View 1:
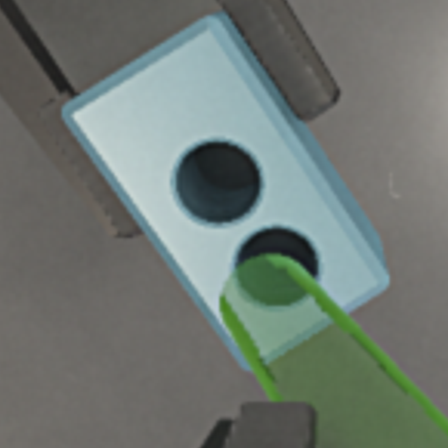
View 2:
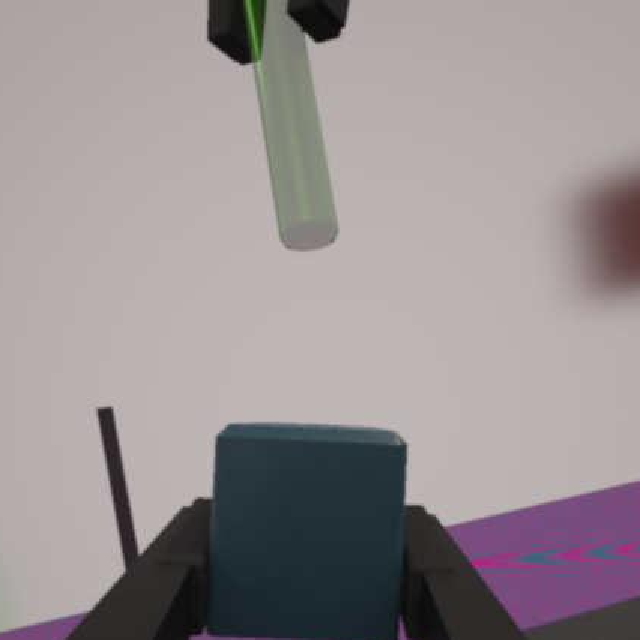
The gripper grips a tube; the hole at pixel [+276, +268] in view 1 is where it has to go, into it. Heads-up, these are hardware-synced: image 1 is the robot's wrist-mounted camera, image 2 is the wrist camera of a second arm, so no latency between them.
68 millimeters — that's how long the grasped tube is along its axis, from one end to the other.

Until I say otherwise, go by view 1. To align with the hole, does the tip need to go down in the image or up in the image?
down
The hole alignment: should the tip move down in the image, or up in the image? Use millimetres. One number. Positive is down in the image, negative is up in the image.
6.1
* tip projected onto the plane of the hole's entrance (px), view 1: [276, 233]
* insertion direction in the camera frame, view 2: [-0.05, 1.00, -0.01]
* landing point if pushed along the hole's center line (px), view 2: [301, 424]
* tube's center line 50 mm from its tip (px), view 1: [375, 440]
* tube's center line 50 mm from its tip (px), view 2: [277, 38]
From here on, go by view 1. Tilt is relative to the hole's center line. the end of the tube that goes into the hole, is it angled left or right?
left
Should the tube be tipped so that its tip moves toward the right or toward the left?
Its tip should move toward the right.
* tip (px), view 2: [310, 239]
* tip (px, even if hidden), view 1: [266, 299]
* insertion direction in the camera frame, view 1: [-0.14, -0.21, 0.97]
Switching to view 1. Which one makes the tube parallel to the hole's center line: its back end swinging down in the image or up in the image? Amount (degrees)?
up, 1°
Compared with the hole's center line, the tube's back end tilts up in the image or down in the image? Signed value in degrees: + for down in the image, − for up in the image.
1
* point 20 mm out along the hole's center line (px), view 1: [272, 301]
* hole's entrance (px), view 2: [317, 424]
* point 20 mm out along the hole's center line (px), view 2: [321, 336]
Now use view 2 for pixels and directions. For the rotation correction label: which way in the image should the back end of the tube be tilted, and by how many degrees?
Right, 11°
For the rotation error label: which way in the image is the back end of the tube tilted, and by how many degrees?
Left, 11°
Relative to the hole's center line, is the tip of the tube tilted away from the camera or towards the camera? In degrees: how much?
towards, 9°
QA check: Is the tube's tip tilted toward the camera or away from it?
The tip is tilted 9° toward the camera.
